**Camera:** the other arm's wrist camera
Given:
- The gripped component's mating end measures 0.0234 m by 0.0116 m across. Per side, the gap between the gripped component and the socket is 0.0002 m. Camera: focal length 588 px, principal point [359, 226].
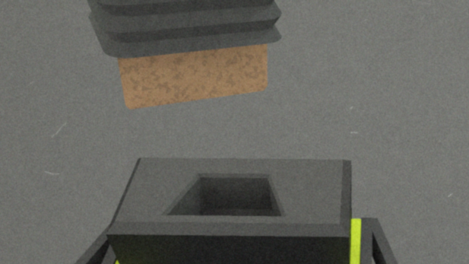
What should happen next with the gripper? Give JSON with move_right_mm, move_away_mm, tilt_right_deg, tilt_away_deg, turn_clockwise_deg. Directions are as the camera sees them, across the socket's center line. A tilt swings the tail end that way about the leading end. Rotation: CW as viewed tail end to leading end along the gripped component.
{"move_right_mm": 2.5, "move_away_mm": 4.5, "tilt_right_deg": -7, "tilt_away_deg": -5, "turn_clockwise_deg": 28}
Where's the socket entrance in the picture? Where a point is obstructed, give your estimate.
[228, 193]
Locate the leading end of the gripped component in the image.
[191, 85]
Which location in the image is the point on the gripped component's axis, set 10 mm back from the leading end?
[185, 28]
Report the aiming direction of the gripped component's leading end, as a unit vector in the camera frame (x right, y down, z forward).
[-0.09, 0.78, 0.62]
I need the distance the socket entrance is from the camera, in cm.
13.0 cm
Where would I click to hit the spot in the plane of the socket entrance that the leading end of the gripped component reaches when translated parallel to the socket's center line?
[220, 210]
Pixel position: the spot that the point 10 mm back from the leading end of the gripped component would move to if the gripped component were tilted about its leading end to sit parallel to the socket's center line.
[178, 31]
